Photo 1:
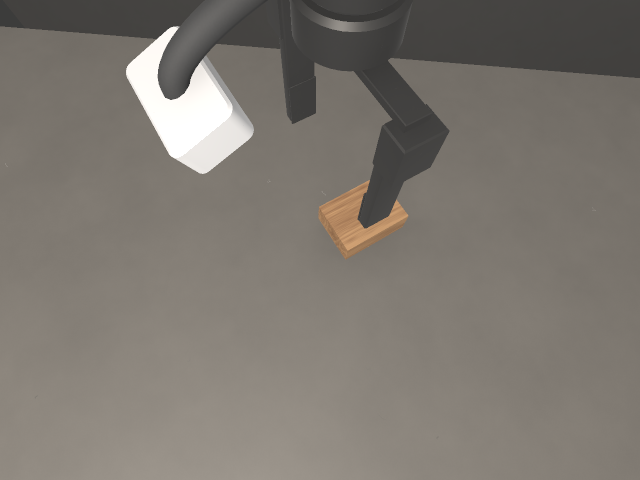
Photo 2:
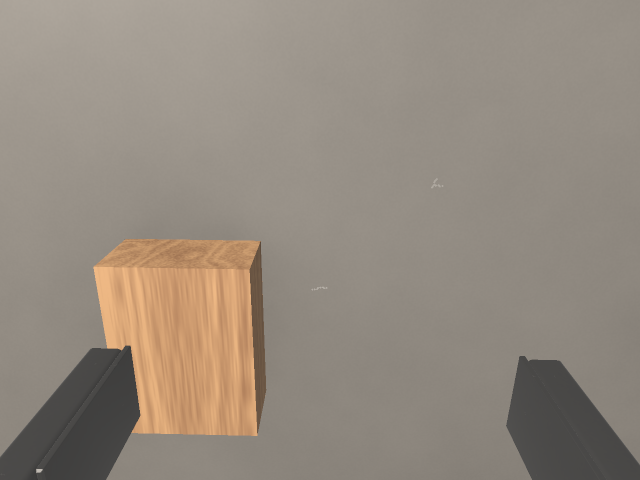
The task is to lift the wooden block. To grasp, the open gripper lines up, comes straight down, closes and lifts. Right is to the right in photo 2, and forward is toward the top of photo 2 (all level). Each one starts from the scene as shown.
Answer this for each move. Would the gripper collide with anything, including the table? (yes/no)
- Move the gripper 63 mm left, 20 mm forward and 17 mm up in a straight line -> no
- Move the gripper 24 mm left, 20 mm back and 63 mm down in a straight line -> yes
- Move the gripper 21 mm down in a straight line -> yes
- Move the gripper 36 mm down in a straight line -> yes
